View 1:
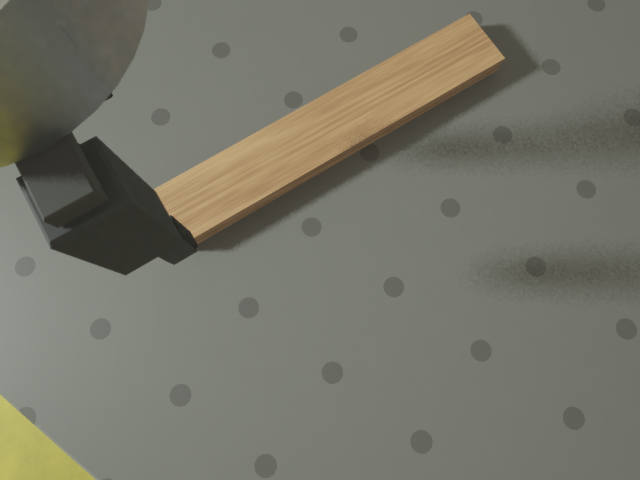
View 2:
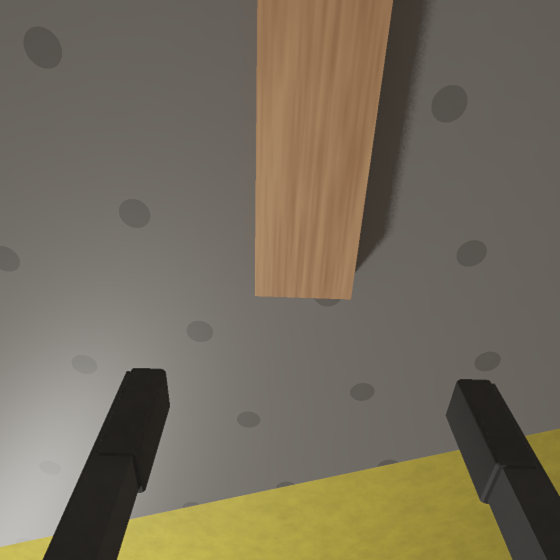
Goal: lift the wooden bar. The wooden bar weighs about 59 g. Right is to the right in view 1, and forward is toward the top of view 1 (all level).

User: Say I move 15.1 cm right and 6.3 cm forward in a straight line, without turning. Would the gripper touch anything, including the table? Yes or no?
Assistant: No
